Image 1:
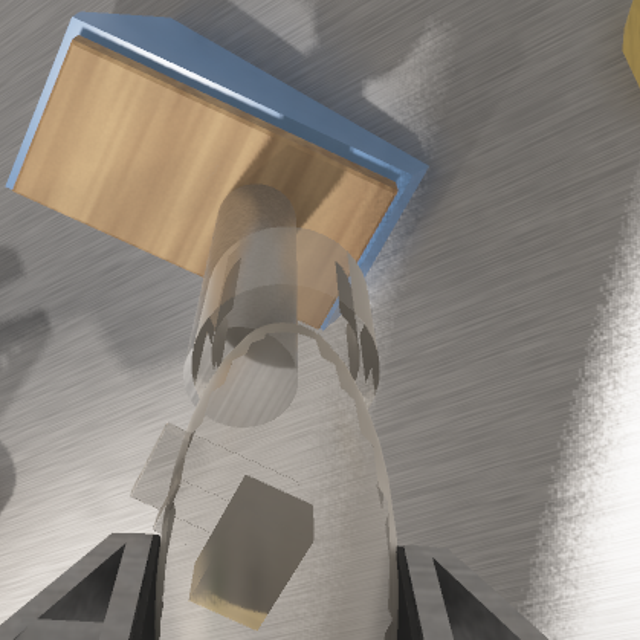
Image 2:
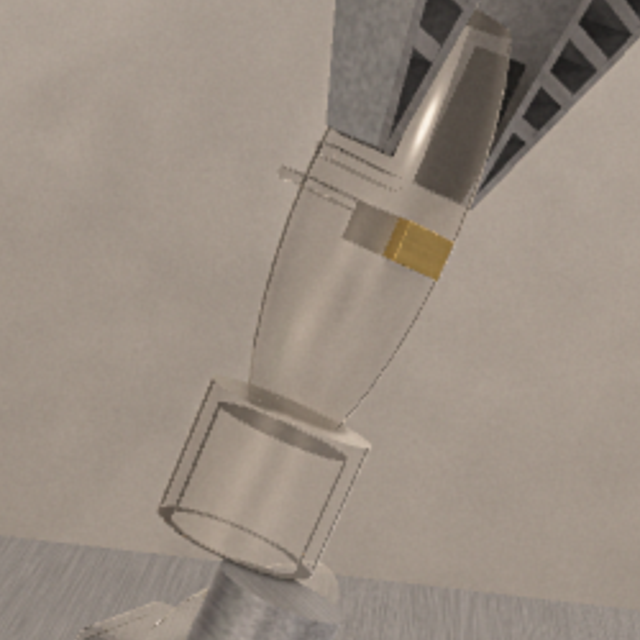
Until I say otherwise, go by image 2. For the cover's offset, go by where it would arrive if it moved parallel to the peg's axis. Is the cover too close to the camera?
No.

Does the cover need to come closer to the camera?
Yes.

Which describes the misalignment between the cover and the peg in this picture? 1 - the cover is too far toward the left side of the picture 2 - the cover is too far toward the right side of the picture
1
